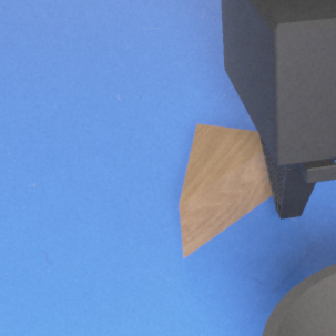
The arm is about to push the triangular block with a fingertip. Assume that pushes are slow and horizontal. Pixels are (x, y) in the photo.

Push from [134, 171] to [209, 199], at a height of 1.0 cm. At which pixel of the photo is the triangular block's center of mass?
[224, 177]

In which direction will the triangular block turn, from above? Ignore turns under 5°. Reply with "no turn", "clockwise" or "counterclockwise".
counterclockwise
